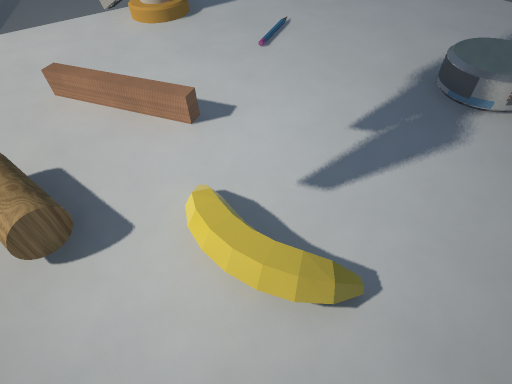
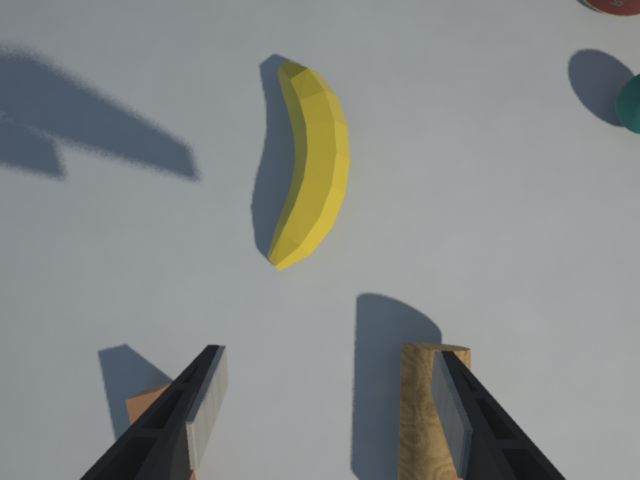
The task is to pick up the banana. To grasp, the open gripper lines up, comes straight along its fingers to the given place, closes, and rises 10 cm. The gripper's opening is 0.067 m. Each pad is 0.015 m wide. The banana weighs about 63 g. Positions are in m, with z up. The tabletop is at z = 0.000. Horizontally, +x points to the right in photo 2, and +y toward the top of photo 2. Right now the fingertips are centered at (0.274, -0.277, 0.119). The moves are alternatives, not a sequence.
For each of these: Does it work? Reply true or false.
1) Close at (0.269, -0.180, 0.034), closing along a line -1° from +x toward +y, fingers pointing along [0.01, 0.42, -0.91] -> false
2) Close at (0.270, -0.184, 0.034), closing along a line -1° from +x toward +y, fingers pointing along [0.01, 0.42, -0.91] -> false
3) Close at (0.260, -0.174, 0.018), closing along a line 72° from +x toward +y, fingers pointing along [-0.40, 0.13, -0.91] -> false
